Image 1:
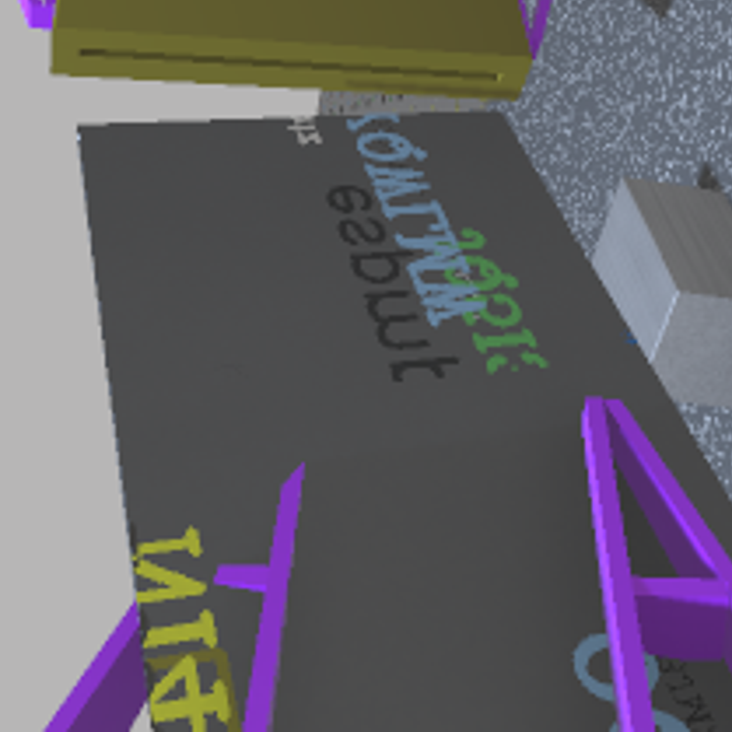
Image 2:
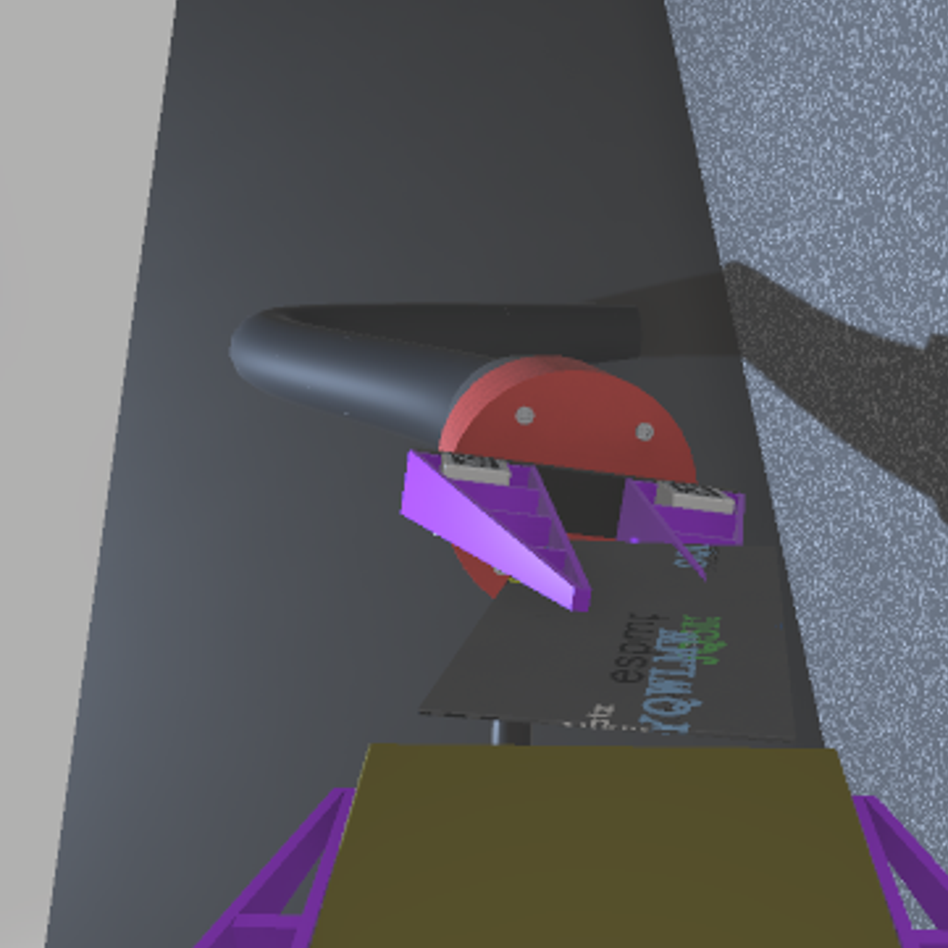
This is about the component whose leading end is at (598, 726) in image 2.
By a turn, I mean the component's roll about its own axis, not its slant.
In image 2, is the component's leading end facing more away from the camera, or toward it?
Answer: Toward
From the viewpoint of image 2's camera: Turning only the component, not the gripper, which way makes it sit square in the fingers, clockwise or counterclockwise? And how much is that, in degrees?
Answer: 11° clockwise
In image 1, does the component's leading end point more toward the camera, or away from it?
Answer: Away
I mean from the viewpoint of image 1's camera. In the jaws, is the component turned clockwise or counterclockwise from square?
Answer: Clockwise
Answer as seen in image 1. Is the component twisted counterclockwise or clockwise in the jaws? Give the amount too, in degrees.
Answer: 11° clockwise
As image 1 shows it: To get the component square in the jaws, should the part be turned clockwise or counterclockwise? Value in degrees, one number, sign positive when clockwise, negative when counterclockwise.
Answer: -11
